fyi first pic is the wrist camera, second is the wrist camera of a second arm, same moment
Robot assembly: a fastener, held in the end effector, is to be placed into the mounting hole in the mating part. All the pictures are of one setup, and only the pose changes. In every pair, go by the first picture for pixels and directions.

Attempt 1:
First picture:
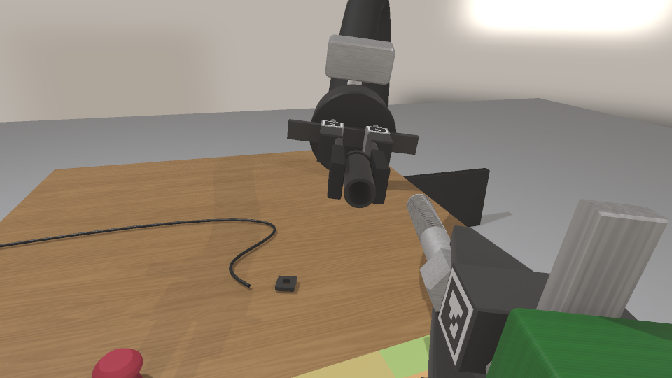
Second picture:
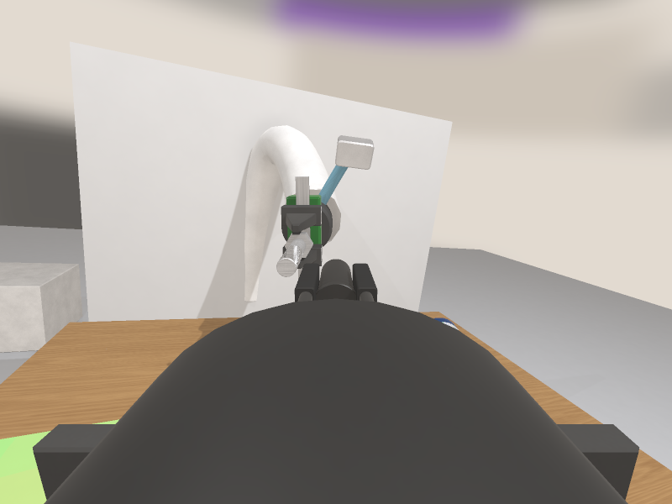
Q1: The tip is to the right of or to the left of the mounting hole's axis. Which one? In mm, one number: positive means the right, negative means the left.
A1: 26.6

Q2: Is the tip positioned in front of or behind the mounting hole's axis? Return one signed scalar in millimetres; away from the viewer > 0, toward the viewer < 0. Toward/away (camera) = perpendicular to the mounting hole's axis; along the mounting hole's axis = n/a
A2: 11.1
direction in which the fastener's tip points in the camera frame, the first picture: [0.01, -0.38, 0.93]
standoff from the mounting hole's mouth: 7.4 mm

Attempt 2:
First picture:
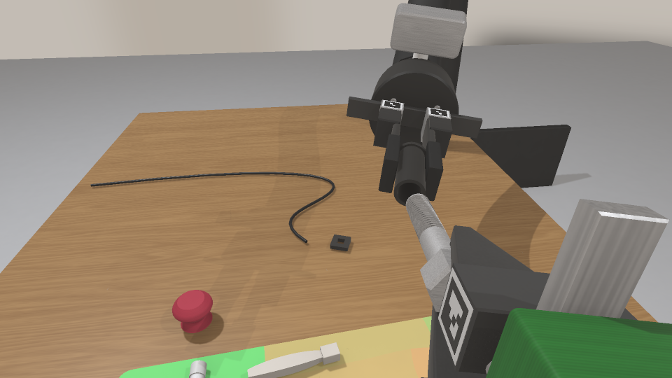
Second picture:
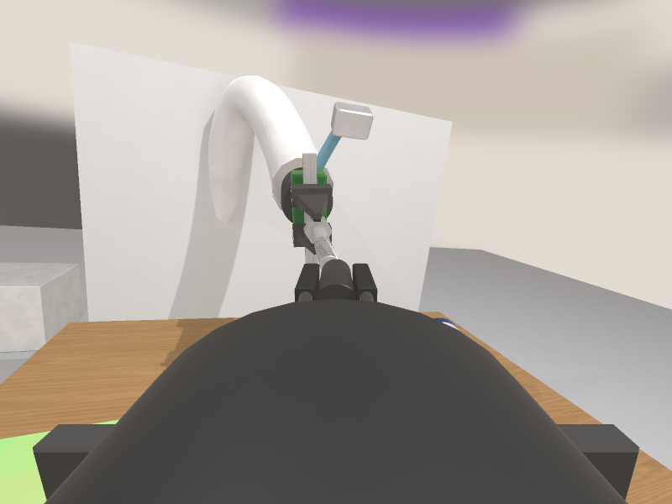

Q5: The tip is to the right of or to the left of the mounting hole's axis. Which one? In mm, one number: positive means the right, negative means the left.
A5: 4.0

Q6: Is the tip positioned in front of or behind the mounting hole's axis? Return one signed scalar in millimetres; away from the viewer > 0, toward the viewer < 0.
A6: -0.9
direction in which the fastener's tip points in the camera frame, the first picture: [0.00, -0.38, 0.93]
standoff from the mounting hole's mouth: 11.6 mm
